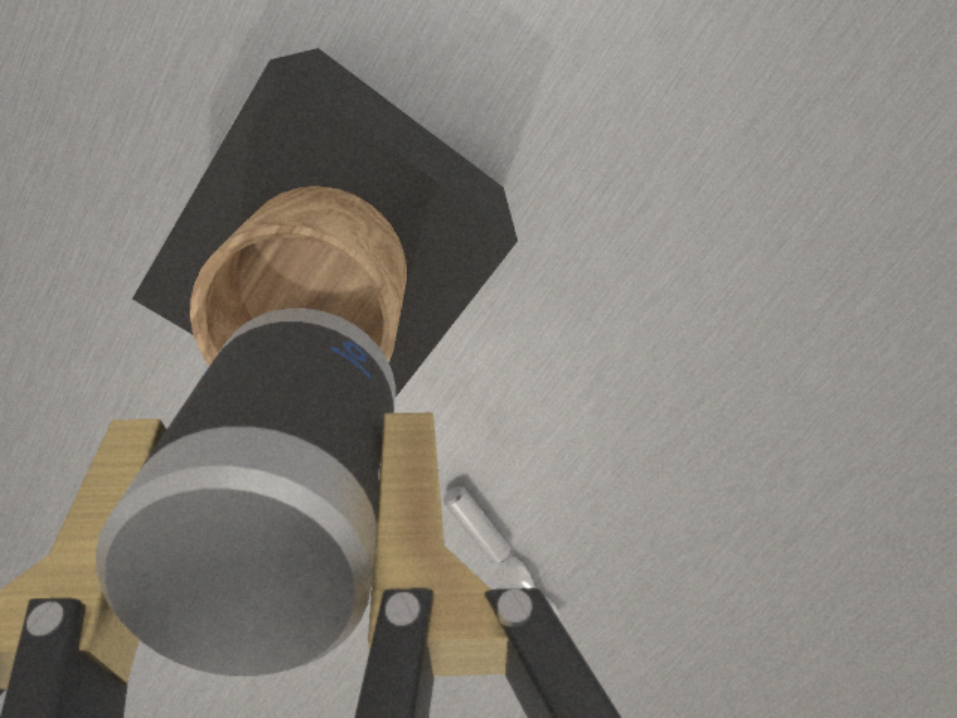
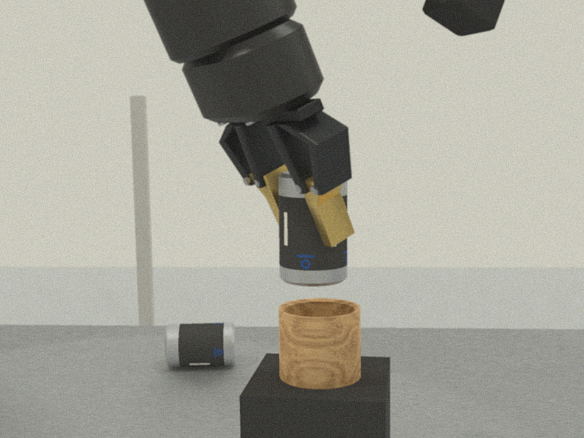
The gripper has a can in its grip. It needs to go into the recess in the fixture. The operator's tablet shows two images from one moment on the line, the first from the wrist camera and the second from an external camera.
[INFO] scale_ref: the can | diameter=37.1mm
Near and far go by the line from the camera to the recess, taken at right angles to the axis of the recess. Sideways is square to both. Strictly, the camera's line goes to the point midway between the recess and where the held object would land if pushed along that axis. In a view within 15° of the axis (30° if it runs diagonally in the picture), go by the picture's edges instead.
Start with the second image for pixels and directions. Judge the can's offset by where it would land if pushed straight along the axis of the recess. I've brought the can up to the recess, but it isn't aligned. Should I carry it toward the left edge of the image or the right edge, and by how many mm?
The right edge, 3.1 mm
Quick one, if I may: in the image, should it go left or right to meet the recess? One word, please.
right
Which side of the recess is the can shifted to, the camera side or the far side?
The camera side, 8.1 mm.
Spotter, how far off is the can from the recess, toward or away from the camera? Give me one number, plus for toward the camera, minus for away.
+8.1 mm
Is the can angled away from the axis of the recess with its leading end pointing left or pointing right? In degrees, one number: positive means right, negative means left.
0
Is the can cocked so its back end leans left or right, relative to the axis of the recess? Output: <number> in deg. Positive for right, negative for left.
0
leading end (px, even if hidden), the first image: x=307, y=387
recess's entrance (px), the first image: x=294, y=325
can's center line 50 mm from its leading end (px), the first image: x=248, y=545
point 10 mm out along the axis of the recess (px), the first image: x=284, y=343
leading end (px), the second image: x=313, y=279
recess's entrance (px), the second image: x=319, y=307
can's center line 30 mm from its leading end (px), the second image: x=313, y=225
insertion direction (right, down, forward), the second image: [0.02, 0.99, 0.12]
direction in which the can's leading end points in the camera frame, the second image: [0.01, 0.99, 0.13]
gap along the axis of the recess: 17.5 mm
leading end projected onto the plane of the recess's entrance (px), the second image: x=313, y=310
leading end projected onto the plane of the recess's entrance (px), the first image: x=321, y=352
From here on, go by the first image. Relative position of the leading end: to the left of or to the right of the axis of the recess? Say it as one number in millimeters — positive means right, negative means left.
8.0
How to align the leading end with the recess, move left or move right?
left
